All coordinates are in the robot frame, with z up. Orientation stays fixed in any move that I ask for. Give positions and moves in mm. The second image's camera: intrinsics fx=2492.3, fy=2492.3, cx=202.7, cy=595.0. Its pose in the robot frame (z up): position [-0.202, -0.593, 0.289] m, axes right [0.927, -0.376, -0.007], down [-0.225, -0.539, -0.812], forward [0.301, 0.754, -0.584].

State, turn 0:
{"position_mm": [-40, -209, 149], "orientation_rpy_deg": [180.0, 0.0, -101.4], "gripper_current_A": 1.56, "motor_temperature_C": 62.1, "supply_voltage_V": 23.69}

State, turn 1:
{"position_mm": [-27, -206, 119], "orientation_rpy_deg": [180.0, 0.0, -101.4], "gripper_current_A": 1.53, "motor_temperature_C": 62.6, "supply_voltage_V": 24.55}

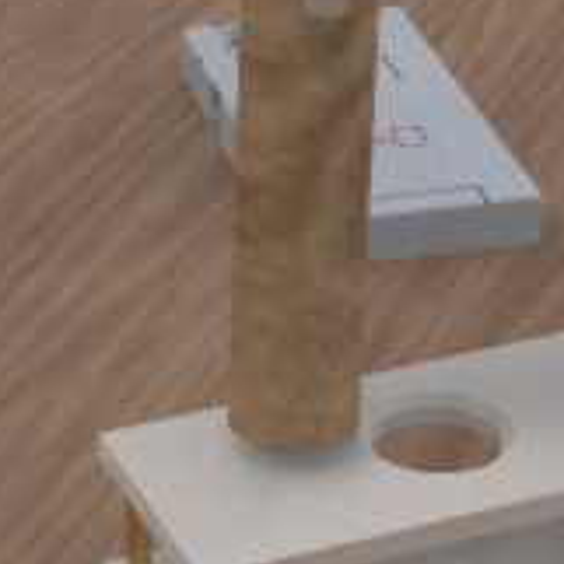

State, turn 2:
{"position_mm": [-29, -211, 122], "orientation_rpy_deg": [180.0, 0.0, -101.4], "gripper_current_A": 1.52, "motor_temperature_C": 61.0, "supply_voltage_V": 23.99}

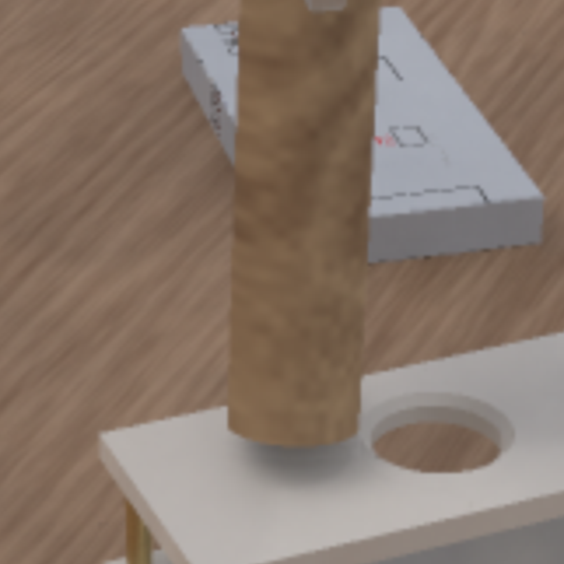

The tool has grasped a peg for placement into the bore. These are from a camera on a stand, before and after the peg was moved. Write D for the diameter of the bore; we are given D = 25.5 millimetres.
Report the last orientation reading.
[180.0, 0.0, -101.4]

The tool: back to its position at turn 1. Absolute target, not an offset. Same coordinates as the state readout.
[-27, -206, 119]
